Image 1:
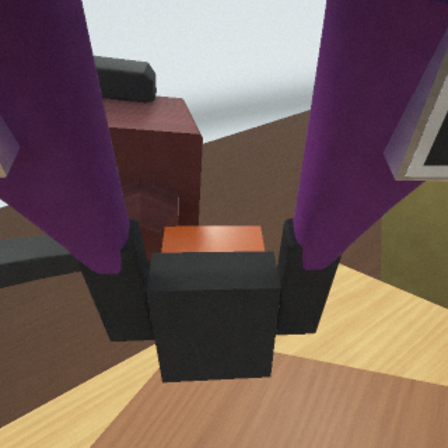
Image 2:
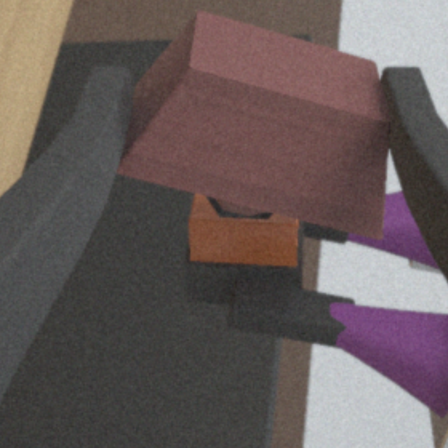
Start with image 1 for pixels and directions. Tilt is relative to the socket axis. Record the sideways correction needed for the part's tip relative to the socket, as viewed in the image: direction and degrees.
Left, 3°

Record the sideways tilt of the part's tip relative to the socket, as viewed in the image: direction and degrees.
Right, 3°

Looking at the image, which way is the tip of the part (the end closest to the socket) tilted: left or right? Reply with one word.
right

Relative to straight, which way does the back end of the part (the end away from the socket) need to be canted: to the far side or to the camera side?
Far side

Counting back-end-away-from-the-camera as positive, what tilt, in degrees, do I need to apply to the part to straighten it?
18 degrees

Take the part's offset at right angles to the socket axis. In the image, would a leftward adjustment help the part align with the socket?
No

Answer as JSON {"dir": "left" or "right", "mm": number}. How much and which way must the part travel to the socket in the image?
{"dir": "right", "mm": 18.7}

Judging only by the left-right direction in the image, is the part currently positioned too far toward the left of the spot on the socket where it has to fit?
Yes
